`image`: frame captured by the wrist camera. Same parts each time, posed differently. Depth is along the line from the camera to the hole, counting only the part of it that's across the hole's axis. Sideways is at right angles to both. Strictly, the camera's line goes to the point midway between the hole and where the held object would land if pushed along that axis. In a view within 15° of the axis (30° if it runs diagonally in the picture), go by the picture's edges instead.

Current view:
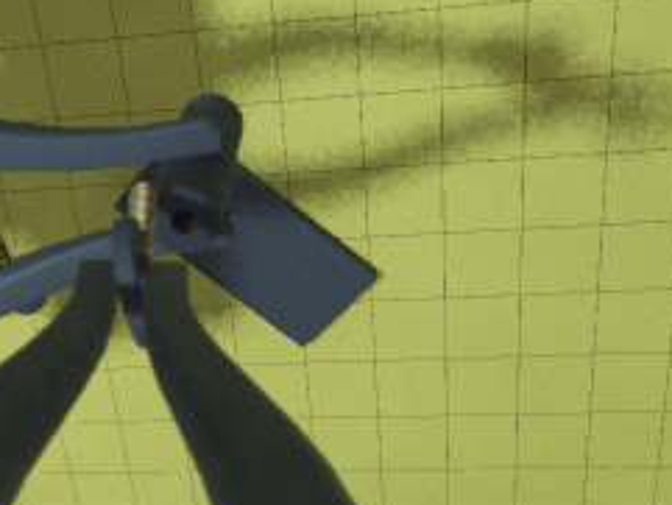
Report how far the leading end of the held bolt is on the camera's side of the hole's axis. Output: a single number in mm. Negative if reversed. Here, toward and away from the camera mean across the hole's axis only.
3.5
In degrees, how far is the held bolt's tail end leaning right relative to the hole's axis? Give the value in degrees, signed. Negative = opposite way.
9
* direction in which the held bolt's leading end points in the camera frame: [-0.02, -0.57, 0.82]

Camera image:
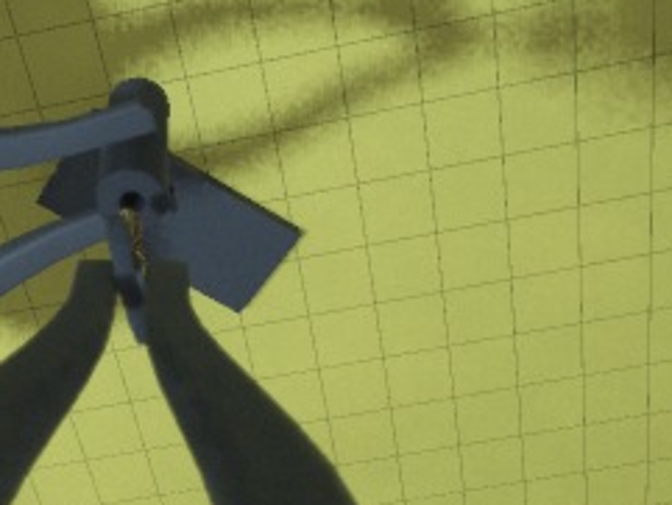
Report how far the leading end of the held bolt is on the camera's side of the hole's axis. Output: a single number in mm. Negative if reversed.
1.8
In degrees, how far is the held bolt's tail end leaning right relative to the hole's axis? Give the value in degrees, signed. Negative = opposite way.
2
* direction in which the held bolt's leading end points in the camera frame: [-0.08, -0.38, 0.92]

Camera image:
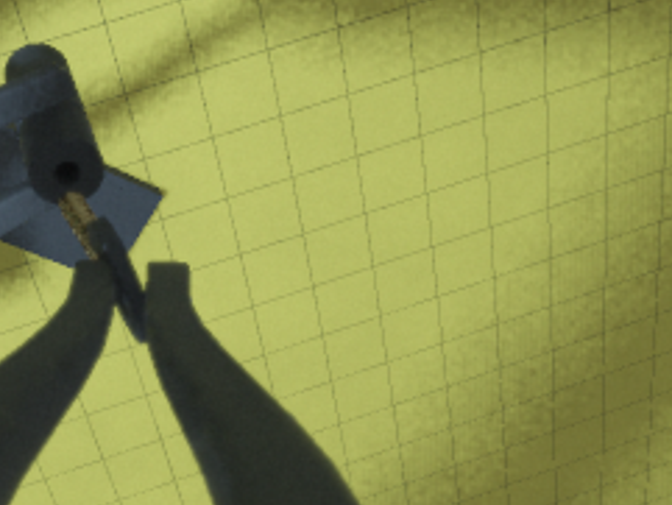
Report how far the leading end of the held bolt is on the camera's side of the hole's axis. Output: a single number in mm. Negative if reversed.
-3.4
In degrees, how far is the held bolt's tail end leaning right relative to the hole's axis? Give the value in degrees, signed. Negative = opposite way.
8
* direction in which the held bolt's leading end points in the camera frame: [-0.38, -0.49, 0.79]

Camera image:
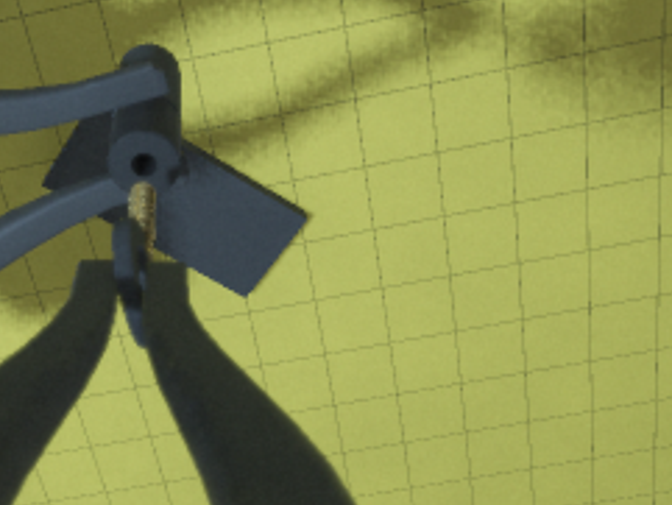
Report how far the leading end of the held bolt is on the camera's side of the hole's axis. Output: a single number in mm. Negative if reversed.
0.0
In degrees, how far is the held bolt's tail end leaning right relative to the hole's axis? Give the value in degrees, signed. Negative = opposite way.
0
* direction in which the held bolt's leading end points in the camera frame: [-0.02, -0.57, 0.82]

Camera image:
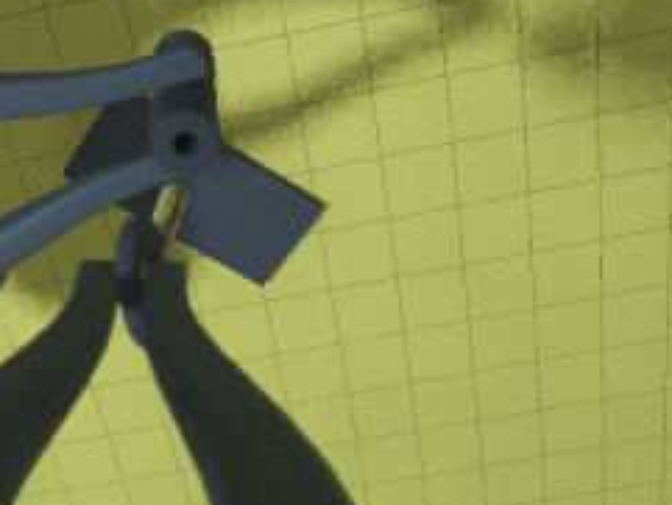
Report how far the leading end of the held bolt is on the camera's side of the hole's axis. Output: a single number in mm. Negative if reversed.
-0.7
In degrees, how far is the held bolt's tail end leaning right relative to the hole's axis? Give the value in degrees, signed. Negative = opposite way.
-9
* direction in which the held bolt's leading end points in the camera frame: [0.14, -0.55, 0.82]

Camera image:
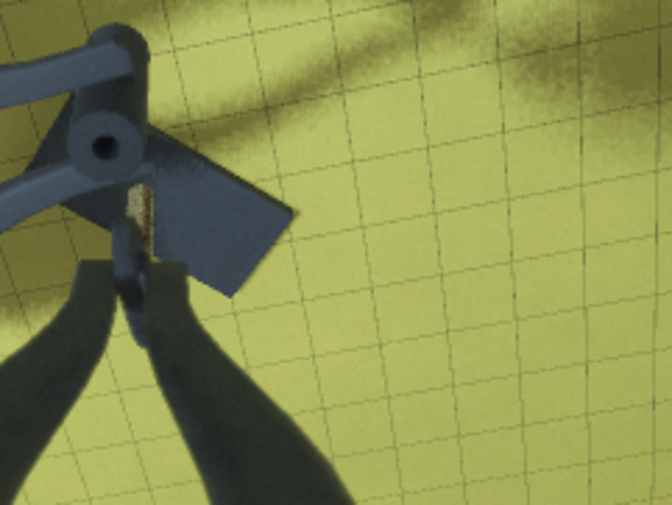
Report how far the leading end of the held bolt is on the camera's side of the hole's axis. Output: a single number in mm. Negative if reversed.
-8.7
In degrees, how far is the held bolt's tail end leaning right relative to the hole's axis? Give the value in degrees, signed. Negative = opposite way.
0
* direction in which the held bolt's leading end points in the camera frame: [-0.03, -0.55, 0.83]

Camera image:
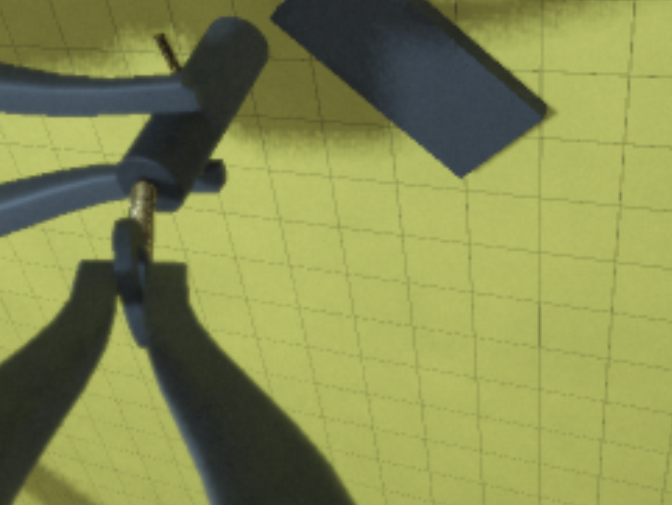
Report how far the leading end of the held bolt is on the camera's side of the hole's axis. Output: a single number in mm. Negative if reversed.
1.0
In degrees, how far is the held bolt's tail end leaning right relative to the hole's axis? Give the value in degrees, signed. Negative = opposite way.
14
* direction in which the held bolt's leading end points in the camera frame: [-0.02, -0.57, 0.82]

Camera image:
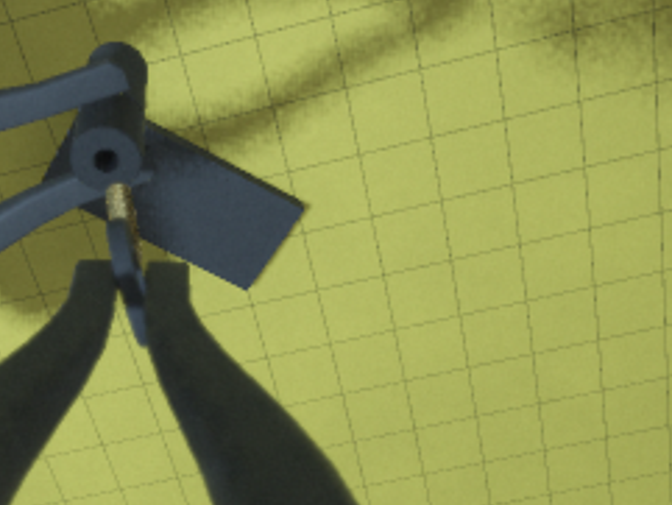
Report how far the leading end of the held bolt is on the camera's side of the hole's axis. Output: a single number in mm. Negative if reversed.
1.3
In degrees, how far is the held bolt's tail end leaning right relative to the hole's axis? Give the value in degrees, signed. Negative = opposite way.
7
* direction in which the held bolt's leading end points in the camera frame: [-0.14, -0.56, 0.81]
